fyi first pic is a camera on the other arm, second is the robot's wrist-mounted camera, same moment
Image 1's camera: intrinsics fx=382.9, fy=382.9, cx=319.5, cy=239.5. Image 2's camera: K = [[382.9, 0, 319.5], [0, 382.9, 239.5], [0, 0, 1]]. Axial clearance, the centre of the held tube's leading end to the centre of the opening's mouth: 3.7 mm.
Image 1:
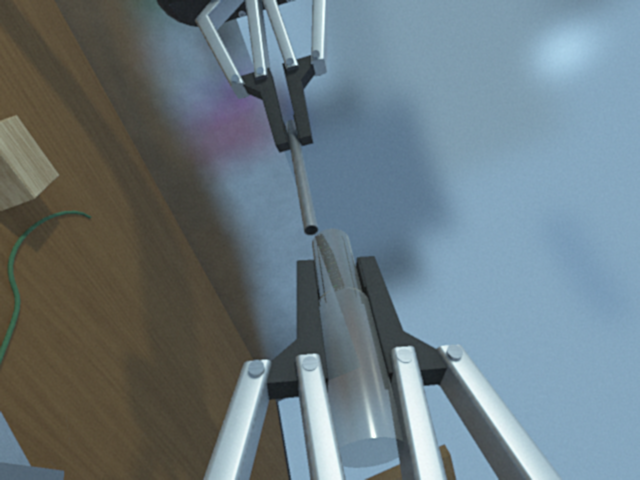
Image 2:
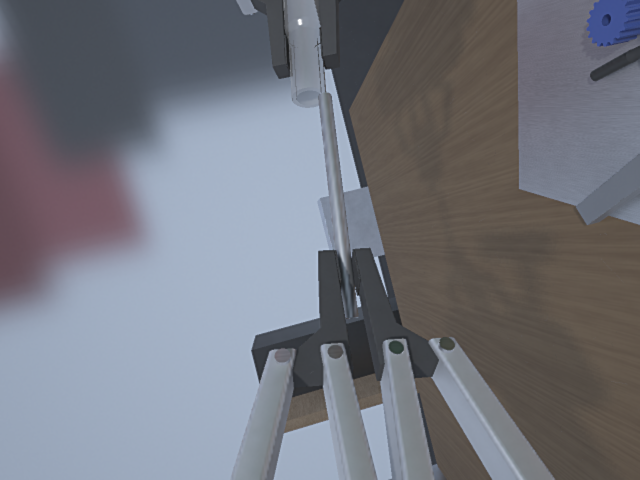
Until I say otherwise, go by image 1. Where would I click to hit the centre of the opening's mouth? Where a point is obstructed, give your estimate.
(330, 243)
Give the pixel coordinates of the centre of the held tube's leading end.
(311, 230)
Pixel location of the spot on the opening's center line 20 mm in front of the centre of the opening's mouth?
(325, 214)
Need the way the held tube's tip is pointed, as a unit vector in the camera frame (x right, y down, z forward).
[0.14, 0.68, -0.72]
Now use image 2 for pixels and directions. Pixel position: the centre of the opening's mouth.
(309, 98)
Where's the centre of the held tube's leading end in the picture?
(324, 96)
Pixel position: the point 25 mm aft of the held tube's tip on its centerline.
(330, 147)
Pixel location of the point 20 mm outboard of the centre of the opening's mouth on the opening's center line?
(311, 138)
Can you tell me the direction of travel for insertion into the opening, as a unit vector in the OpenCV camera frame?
[-0.07, -0.97, 0.22]
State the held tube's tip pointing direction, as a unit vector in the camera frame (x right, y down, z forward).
[-0.10, -0.96, 0.27]
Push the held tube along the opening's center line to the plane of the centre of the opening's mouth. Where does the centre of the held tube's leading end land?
(324, 89)
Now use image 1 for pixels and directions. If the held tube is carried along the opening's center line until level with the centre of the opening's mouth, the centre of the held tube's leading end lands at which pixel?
(311, 235)
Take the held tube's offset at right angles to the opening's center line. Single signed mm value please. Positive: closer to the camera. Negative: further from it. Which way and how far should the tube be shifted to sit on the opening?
-5.7
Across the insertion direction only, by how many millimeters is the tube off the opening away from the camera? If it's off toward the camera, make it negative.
-5.7 mm
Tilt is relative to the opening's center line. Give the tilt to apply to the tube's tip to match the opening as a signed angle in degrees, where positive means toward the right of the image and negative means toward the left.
-2°
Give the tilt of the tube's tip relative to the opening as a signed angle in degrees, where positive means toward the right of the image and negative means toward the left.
+2°
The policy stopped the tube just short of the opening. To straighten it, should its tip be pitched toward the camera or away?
Its tip should be pitched toward the camera.
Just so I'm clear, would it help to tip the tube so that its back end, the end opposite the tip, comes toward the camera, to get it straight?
No
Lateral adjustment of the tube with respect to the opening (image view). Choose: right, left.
Right
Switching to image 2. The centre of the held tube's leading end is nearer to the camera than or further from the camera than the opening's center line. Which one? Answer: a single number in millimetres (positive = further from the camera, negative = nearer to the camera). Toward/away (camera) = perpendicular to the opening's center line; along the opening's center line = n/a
-5.9
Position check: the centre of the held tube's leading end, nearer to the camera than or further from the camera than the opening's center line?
nearer
